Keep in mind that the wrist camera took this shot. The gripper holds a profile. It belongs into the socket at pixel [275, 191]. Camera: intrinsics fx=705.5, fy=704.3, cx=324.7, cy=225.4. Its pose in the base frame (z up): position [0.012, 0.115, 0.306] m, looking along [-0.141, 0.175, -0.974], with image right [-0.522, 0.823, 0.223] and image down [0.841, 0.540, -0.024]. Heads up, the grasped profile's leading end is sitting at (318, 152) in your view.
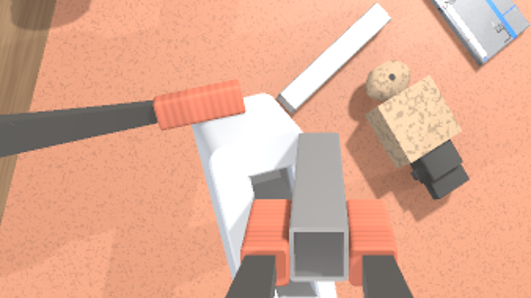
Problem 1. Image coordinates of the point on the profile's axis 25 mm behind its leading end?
(318, 185)
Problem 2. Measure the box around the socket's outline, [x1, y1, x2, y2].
[250, 167, 299, 216]
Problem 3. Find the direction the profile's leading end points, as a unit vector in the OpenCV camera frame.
[-0.01, -0.38, 0.92]
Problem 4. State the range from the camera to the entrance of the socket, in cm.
17.9 cm
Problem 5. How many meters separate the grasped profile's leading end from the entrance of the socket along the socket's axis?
0.002 m
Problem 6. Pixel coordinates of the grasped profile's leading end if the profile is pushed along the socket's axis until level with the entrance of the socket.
(316, 149)
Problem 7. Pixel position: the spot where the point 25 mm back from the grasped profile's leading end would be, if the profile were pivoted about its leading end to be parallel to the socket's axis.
(351, 190)
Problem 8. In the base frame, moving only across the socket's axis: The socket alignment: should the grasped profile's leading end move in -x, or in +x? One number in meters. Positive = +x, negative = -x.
0.014
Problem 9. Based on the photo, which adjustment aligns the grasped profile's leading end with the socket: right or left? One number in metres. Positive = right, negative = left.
-0.011
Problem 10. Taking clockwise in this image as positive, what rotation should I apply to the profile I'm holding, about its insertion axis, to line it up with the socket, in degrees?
-10.1°
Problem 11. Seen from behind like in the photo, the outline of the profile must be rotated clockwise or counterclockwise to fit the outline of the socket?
counterclockwise
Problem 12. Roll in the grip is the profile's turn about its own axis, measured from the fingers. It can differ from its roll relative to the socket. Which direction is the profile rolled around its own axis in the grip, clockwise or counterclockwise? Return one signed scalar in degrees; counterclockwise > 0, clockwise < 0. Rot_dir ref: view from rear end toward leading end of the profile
0.0
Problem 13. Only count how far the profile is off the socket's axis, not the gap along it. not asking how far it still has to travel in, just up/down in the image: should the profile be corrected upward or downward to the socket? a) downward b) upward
a
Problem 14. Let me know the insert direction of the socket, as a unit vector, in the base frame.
[-0.32, -0.32, -0.89]
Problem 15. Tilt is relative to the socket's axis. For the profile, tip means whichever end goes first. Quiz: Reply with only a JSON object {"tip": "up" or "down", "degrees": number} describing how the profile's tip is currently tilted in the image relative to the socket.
{"tip": "down", "degrees": 3.5}
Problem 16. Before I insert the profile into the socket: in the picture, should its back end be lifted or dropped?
Dropped
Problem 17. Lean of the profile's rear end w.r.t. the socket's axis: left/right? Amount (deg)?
left, 16.4 deg
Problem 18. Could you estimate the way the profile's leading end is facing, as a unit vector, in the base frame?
[-0.45, -0.05, -0.89]
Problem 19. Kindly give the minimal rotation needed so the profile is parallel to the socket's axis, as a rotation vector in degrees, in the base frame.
[-14, -7, 7]
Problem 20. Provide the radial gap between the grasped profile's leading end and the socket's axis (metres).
0.015 m
